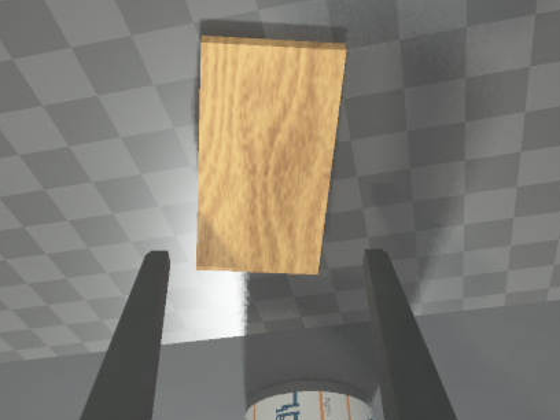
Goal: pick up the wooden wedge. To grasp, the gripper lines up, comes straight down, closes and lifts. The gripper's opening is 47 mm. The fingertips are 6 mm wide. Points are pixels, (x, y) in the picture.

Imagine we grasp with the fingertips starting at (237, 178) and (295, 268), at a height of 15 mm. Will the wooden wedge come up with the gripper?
No
